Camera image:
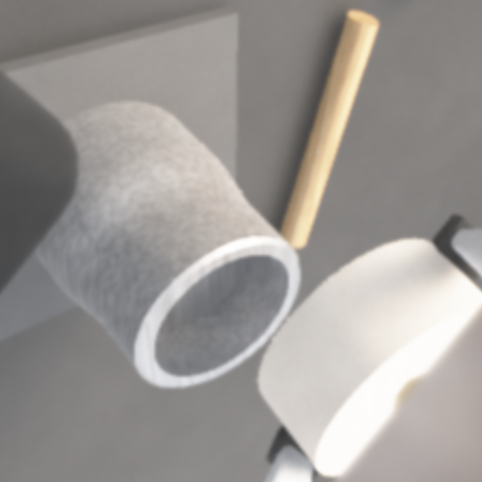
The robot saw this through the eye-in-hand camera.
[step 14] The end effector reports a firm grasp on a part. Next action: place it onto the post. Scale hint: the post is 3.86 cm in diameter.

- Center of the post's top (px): (225, 317)
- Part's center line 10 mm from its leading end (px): (386, 362)
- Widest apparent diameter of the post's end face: 189 px
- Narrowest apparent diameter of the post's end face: 99 px
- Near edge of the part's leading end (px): (322, 281)
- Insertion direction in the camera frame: [-0.66, -0.61, 0.43]
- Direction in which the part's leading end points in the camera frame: [-0.62, -0.66, 0.42]
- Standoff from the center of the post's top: 20.6 mm
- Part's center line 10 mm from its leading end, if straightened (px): (388, 359)
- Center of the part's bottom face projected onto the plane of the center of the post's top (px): (289, 259)

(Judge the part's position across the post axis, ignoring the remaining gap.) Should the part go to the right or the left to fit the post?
It should go to the left.

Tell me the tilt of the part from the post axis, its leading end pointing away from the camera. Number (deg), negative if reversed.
-1

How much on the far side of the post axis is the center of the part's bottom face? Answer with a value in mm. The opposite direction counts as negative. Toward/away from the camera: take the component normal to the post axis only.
0.0
